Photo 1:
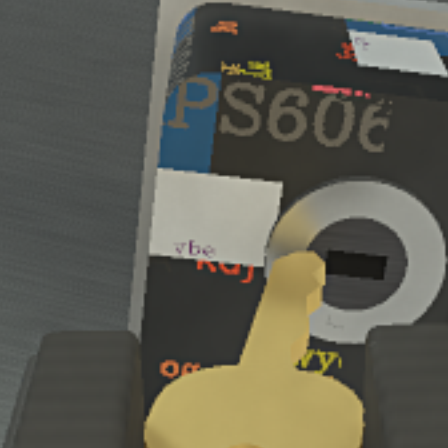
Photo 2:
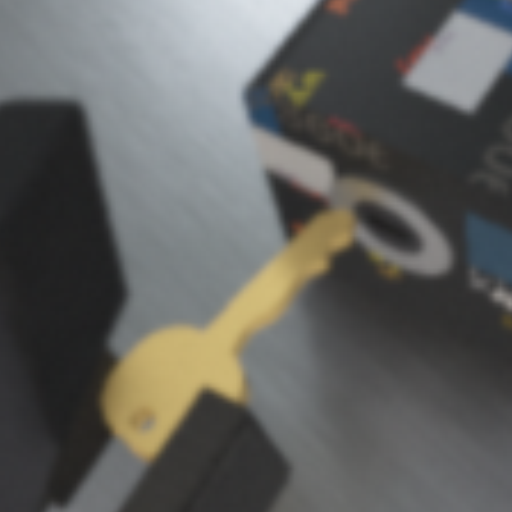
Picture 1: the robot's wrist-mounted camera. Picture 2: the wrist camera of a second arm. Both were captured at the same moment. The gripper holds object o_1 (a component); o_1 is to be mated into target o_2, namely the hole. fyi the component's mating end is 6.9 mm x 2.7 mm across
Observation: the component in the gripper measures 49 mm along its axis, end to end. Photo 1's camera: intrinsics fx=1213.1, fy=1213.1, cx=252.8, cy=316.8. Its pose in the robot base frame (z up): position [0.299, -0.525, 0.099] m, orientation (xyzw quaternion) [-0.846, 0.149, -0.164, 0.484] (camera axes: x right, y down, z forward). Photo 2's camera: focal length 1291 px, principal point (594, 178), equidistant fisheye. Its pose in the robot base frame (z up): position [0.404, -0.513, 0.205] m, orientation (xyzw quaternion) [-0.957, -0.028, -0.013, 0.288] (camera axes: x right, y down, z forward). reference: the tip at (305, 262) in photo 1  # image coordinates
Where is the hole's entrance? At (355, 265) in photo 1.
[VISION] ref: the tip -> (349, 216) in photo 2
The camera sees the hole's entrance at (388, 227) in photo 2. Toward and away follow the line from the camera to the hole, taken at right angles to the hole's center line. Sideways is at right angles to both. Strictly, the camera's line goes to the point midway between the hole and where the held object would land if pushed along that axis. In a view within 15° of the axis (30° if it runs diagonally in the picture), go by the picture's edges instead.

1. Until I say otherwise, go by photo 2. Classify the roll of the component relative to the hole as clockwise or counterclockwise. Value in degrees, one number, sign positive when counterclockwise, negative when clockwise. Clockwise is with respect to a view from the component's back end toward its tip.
7

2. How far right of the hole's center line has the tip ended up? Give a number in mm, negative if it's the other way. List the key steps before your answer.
Tip at (349, 216), hole at (388, 227)
Gap along the axis ≈ 1.2 mm
Pushed straight in, it lands at (354, 210)
Its miss has a component of 37.9 px left
Scale that way ≈ 6.42 px/mm
Offset = 37.9 / 6.42 = 5.9 mm
Answer: -5.9

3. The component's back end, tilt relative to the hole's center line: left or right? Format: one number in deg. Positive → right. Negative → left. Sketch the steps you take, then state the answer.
Tip at (349, 216)
30 mm back along its center line: (217, 352)
If it were straight, that would be at (243, 369)
The difference has a component of 31.9 px left
At about 6.75 px/mm, that's 31.9 / 6.75 = 4.7 mm
Its back end leans asin(4.7 / 30) = 9° that way, so its tip points right
Answer: -9
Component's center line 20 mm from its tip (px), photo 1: (283, 339)
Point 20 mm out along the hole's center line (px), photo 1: (371, 346)
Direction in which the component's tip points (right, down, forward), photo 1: [0.16, -0.46, 0.87]
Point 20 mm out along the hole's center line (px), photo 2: (319, 329)
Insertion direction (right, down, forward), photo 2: [0.44, -0.74, 0.51]
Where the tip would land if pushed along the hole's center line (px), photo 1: (305, 257)

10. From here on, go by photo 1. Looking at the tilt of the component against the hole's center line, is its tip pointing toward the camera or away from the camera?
Away

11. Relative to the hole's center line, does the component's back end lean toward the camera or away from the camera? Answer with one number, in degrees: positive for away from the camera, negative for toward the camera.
-3
